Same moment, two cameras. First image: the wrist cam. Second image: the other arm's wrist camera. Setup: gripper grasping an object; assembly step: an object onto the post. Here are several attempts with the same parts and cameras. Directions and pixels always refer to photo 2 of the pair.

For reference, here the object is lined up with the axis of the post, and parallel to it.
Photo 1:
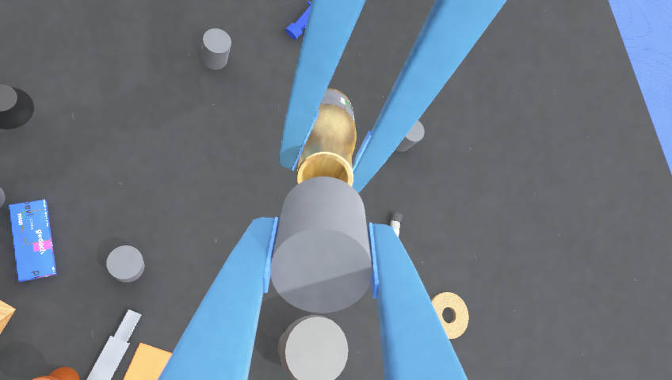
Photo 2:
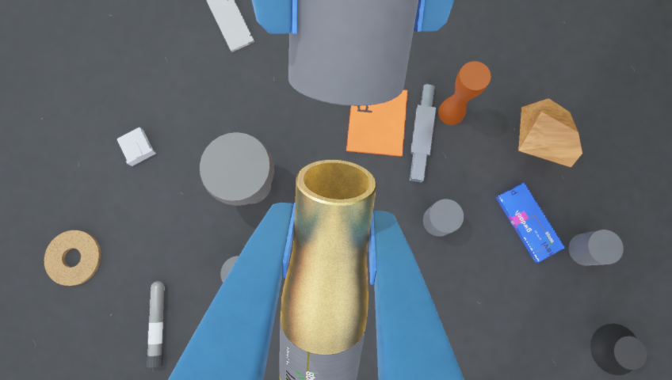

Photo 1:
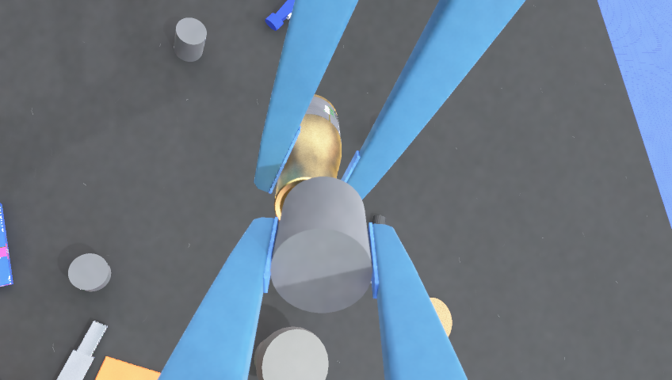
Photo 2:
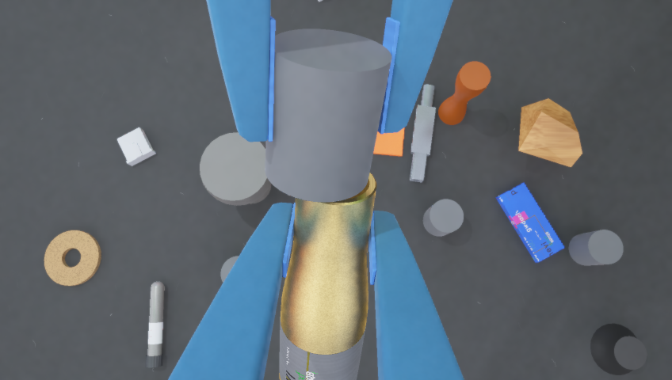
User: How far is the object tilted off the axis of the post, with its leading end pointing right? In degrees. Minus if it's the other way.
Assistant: -2
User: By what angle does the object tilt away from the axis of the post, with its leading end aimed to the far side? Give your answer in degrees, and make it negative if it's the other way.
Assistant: 1
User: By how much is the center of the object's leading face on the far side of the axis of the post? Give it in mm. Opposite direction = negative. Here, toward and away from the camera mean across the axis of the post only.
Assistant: -1.6
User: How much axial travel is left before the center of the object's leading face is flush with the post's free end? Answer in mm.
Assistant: 2.9 mm

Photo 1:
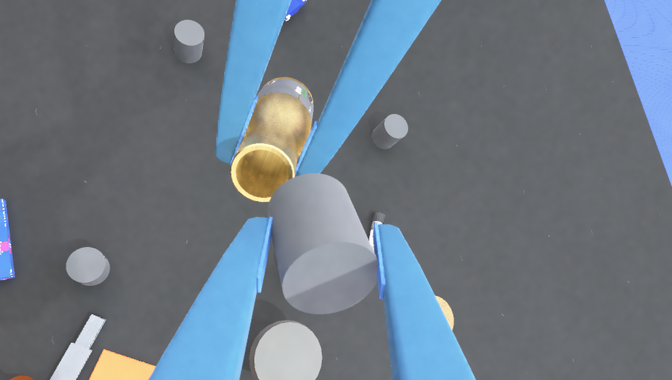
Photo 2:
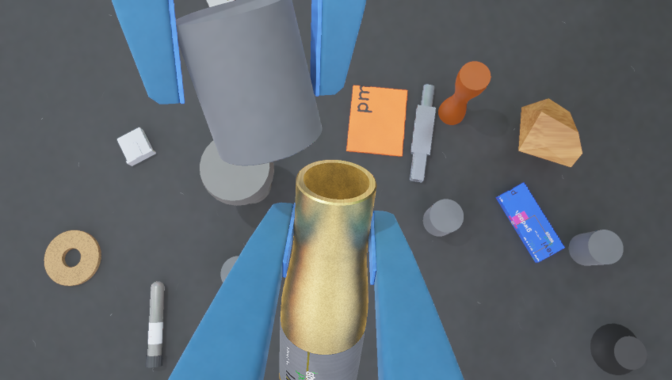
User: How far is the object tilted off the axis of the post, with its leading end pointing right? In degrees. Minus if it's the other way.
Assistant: 16
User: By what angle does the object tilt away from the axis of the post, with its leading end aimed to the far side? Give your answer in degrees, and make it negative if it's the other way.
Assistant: -5
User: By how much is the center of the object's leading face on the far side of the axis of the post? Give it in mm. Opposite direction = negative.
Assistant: 1.4
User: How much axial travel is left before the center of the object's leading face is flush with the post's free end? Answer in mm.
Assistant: 9.4 mm

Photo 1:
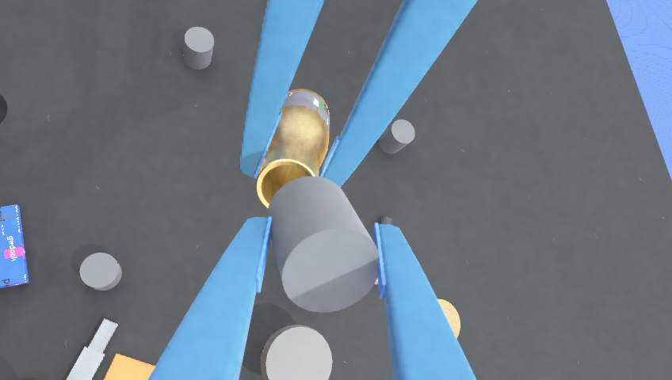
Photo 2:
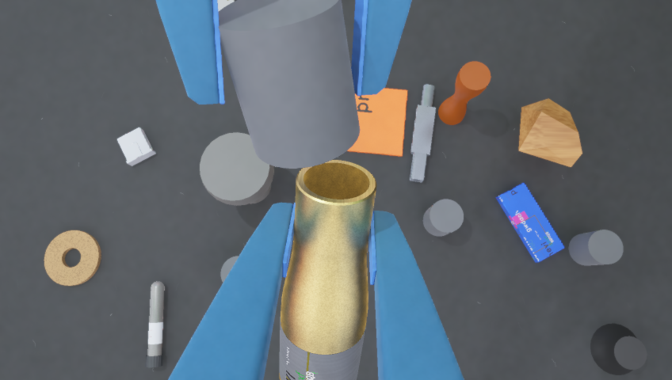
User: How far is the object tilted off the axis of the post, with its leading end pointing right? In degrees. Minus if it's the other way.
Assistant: 13
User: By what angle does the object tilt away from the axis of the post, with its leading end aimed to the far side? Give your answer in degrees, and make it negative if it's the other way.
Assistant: 5
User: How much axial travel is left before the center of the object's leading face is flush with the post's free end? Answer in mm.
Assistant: 11.5 mm

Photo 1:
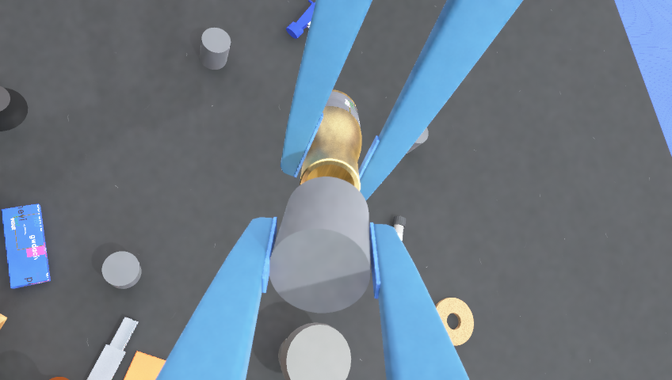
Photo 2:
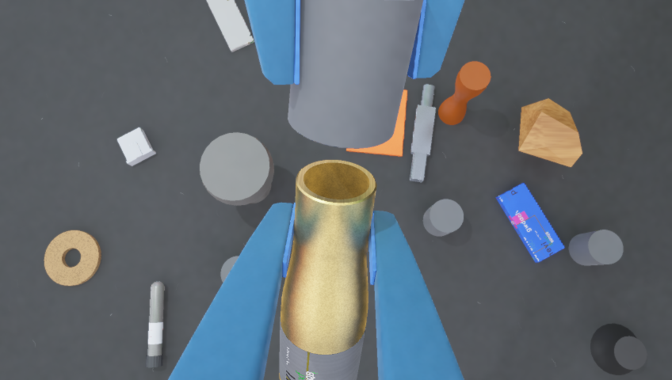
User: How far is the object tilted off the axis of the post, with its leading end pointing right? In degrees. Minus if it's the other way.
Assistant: -3
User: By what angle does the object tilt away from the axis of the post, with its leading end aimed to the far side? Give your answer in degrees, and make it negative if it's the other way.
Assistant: -1
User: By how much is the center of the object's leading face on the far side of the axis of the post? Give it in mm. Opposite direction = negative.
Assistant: 2.0
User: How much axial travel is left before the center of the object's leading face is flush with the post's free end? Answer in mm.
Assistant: 14.7 mm

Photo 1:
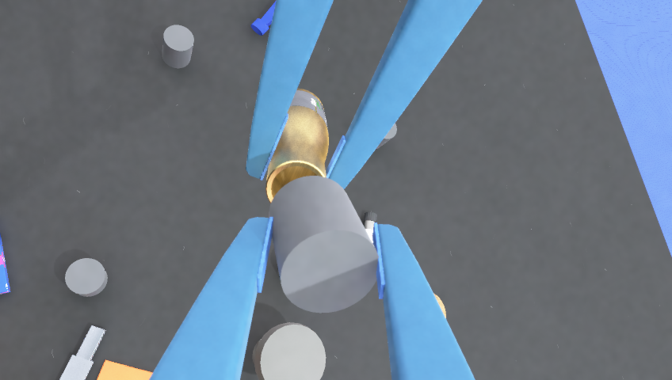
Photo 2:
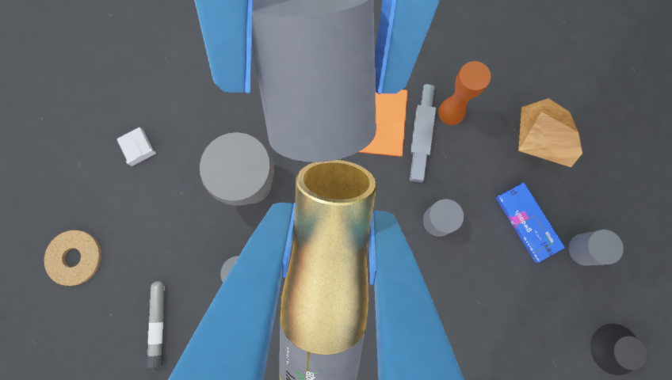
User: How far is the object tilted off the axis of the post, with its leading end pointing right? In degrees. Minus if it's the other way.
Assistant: 8
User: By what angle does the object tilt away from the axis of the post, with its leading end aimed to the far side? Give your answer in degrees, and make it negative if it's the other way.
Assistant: 2
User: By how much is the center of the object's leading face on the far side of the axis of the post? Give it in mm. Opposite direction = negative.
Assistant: 0.0
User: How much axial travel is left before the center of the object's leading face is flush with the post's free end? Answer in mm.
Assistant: 12.6 mm
